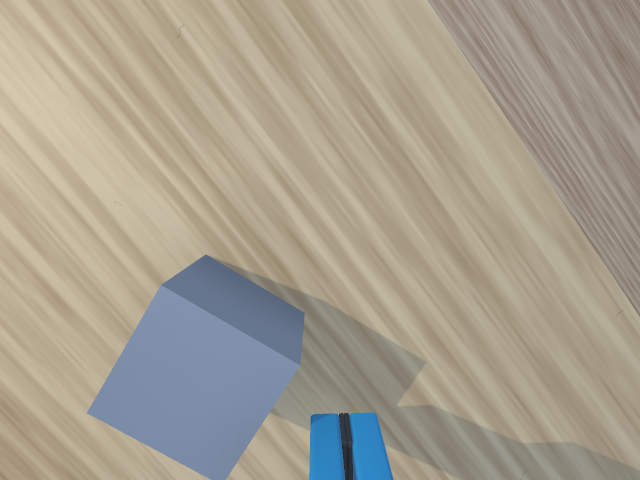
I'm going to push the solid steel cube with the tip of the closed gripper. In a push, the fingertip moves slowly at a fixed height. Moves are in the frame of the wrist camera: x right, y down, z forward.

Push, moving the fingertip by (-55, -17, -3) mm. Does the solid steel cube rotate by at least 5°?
Yes

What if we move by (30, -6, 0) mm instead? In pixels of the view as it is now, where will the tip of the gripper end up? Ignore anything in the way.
(411, 420)
